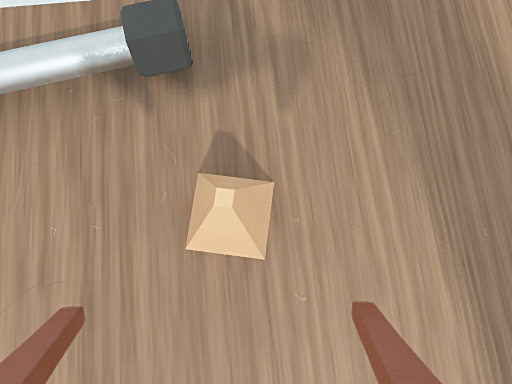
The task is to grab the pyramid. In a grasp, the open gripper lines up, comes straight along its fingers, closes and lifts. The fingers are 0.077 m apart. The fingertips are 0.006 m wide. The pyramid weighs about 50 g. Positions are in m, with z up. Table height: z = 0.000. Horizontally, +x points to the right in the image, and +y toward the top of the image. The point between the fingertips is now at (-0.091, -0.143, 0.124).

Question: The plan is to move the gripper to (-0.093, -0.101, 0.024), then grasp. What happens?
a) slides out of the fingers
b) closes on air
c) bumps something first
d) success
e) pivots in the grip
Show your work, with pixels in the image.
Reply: Open fingertips: (165, 219) and (299, 217)
Their height above the table: 0.024 m
Way in: clear.
The fingers overlap it by 0.016 m from their tips.
Width at the pads: 0.032 m
Once gripped, the pads press on it about 20° from head-on.
Weight: about 50 g
Center of mass: (229, 210)
The pads can hold that.
Answer: d

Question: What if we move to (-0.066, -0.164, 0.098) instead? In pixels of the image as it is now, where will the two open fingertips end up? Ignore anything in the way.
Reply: (184, 369) and (407, 365)

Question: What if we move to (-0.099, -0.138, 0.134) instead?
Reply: (38, 296) and (328, 291)

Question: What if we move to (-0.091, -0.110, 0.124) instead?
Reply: (95, 199) and (345, 196)

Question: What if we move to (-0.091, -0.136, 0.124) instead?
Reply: (88, 290) and (349, 285)

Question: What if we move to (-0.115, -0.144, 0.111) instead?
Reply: (27, 313) and (267, 308)

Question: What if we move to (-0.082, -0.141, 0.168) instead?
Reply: (24, 329) and (464, 321)

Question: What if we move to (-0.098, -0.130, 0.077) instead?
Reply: (120, 269) and (303, 266)
